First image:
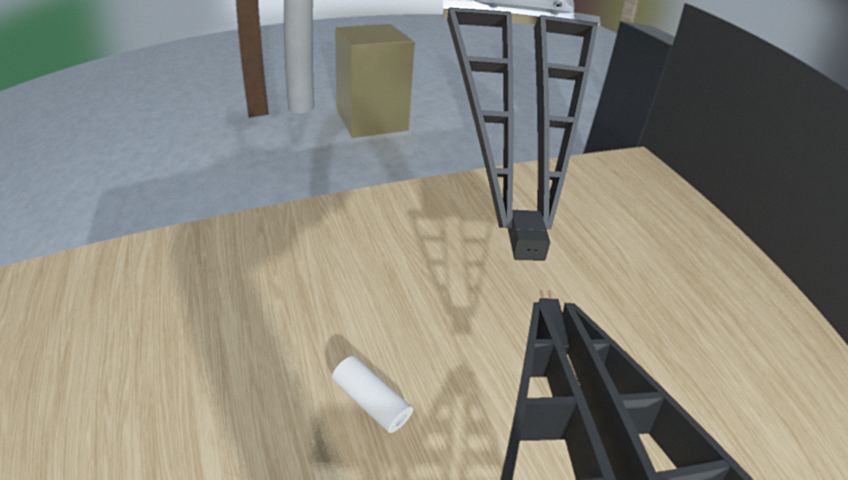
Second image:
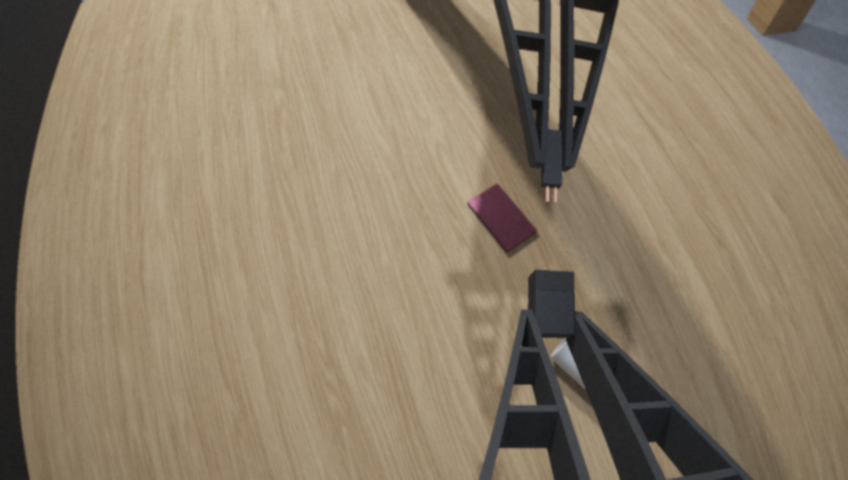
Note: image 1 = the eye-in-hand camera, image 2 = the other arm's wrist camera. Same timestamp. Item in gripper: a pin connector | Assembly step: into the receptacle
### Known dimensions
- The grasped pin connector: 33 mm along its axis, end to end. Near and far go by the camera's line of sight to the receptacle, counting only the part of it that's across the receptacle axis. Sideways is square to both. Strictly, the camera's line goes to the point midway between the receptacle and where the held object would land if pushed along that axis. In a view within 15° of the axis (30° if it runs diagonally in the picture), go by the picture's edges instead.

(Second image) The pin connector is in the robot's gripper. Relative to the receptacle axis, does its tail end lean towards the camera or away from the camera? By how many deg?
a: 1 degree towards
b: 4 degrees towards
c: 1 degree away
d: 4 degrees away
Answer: b
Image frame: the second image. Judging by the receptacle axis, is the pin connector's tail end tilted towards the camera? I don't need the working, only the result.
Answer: Yes
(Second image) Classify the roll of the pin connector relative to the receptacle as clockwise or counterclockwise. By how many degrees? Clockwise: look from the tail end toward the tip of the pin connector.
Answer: Hard to tell from this view: somewhere between 4 degrees clockwise and 25 degrees counterclockwise. I'd look again from closer, or from another side.
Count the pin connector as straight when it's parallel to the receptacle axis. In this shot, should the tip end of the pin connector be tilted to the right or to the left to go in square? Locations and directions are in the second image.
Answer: It should be tilted to the right.
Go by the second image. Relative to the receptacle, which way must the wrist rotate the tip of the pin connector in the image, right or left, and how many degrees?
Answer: Right, 3 degrees
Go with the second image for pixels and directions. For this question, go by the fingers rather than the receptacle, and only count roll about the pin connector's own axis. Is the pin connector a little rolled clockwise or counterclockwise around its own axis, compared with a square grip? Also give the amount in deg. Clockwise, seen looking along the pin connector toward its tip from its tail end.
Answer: Hard to tell from this view: probably between 8 degrees clockwise and 21 degrees counterclockwise. A closer look or another angle would help.
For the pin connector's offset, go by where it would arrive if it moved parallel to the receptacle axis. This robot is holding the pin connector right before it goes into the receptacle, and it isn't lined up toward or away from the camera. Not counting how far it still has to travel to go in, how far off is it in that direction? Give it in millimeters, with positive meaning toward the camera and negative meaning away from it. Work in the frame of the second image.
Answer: +3.4 mm
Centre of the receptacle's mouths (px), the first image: (532, 250)
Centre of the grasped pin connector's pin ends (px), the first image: (545, 290)
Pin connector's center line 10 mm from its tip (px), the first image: (549, 307)
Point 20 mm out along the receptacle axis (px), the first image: (539, 280)
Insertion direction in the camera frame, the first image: [0.03, -0.63, 0.78]
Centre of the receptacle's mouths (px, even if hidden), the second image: (550, 274)
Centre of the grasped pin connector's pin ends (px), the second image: (551, 202)
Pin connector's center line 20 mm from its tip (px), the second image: (551, 157)
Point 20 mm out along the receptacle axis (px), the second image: (549, 226)
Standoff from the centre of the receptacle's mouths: 29.5 mm
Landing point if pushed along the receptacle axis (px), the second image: (553, 272)
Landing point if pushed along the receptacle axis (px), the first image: (533, 244)
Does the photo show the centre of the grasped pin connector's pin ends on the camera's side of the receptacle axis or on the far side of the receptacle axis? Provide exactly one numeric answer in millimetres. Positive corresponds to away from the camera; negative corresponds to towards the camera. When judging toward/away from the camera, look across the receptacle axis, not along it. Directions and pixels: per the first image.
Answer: -3.4
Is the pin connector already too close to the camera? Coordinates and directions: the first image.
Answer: Yes
